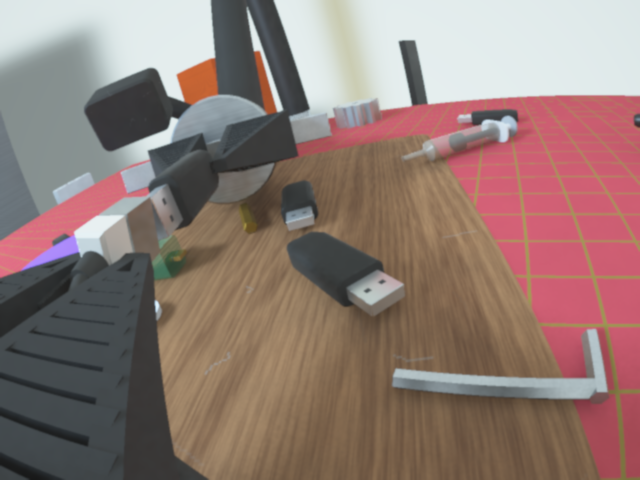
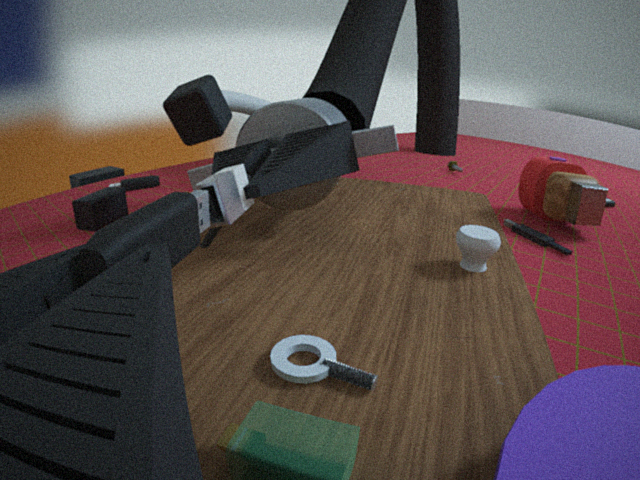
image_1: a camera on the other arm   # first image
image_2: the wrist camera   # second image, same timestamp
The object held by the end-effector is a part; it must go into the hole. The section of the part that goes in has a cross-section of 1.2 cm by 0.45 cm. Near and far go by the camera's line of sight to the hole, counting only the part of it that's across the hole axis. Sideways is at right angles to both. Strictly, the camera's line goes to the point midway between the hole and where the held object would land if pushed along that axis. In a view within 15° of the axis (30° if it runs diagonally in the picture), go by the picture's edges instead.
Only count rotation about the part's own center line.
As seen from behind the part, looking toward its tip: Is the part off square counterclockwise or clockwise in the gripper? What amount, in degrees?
clockwise, 4°
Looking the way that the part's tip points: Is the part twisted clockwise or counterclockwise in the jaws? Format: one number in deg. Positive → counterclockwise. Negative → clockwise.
-4
